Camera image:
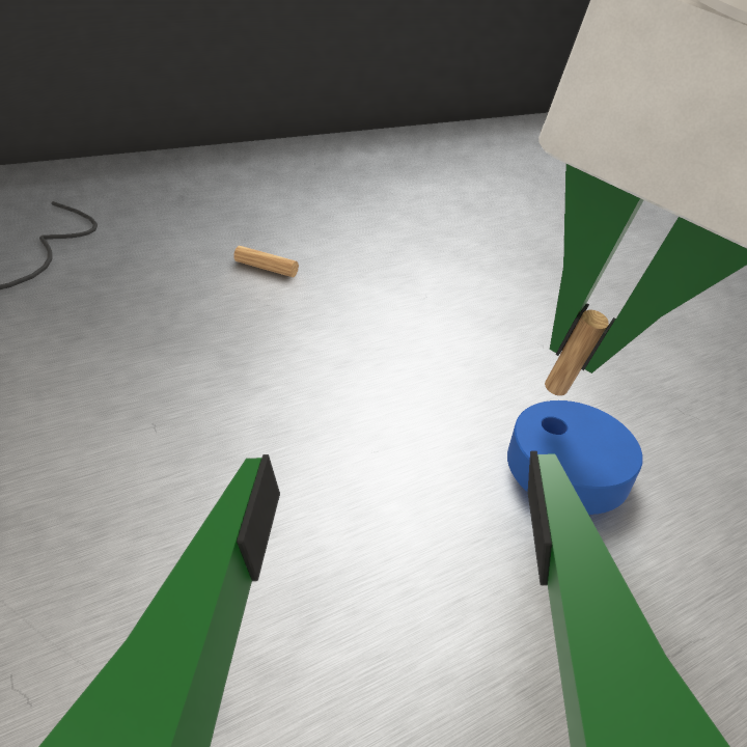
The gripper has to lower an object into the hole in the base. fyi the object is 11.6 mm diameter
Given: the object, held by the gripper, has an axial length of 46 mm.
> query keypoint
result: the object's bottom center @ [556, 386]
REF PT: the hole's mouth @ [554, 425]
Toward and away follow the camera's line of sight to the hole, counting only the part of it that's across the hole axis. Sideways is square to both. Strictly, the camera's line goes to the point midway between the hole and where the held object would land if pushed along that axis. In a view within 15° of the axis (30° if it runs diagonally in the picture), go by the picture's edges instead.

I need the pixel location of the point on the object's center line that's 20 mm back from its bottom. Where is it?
[572, 359]
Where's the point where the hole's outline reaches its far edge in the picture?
[556, 418]
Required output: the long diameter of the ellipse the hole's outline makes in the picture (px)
26 px
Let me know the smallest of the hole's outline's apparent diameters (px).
16 px
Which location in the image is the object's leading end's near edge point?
[553, 394]
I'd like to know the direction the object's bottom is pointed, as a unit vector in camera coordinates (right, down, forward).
[-0.15, 0.65, 0.74]
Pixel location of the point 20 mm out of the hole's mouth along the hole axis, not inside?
[564, 394]
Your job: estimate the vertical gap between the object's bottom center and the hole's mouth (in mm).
19 mm
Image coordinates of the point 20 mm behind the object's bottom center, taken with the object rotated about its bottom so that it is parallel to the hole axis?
[567, 353]
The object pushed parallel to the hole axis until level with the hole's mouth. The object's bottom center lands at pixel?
[547, 415]
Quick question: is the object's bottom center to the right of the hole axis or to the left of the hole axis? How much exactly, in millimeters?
Left, 5 mm
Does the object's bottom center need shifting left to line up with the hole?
No
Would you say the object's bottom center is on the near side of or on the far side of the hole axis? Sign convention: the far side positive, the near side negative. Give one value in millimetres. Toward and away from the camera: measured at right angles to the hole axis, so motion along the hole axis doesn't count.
+6
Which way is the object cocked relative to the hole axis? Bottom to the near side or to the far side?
Far side
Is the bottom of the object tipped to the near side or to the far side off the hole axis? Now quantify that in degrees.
Far side, 9°
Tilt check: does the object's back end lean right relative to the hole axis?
Yes
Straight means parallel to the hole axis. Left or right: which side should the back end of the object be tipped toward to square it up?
Left
